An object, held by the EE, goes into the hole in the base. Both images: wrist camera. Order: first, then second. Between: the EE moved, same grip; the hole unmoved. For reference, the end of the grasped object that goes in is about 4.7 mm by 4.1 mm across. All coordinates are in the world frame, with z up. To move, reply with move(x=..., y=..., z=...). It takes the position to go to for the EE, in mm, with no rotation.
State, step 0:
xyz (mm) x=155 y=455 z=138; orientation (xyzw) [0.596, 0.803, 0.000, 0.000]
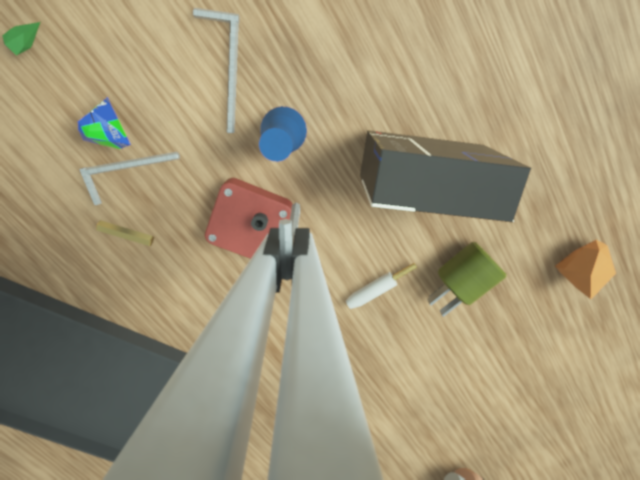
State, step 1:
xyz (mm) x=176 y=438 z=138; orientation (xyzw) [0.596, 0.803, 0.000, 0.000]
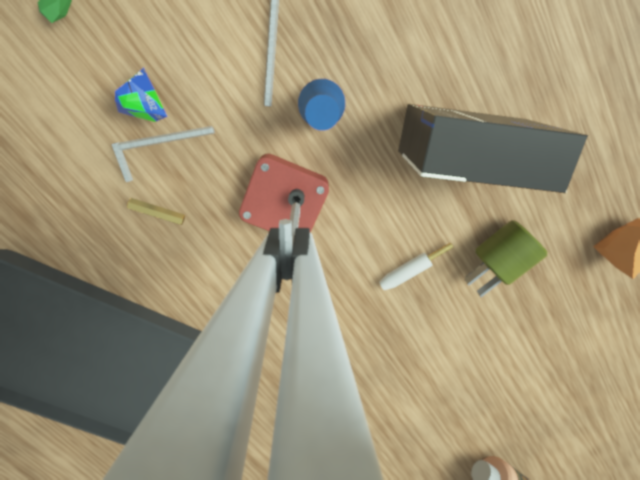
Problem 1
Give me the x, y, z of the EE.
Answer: x=176 y=438 z=138

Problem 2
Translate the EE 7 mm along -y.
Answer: move(x=176, y=431, z=138)
